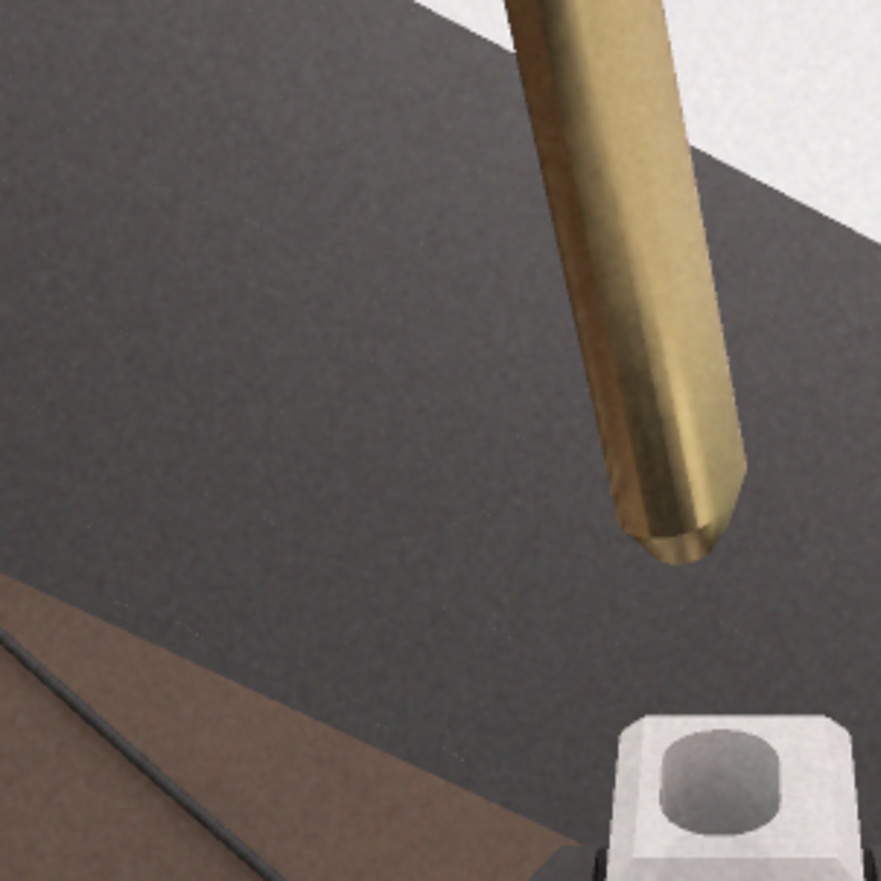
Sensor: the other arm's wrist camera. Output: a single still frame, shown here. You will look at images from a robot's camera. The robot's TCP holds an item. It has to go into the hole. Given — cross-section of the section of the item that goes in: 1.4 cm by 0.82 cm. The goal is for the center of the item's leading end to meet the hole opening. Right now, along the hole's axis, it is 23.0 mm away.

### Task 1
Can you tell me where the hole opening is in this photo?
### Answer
(720,780)
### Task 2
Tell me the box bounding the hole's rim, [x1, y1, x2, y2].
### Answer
[659, 729, 781, 835]
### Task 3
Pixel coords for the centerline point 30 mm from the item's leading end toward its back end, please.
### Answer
(620,178)
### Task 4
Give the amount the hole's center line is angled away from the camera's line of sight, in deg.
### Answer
56°
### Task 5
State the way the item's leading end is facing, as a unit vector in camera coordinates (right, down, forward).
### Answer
[0.16, 0.87, 0.47]
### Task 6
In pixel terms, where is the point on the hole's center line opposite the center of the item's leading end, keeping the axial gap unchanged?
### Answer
(719,537)
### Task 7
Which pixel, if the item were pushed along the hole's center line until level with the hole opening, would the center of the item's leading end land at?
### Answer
(694,779)
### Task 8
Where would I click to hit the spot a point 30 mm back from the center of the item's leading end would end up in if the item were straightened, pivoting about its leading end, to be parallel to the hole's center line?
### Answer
(687,167)
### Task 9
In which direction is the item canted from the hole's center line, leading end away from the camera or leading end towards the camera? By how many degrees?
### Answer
away, 3°
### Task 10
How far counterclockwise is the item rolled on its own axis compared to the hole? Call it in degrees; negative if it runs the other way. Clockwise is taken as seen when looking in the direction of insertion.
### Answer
-20
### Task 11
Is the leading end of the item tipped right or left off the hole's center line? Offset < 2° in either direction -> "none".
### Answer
right
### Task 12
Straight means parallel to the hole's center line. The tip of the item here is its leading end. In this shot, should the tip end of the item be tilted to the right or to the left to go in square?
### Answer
It should be tilted to the left.
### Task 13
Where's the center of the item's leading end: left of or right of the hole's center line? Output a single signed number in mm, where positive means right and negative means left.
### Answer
-2.2
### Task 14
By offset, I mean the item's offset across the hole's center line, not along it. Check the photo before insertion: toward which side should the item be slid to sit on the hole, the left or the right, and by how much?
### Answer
The right, 2.2 mm
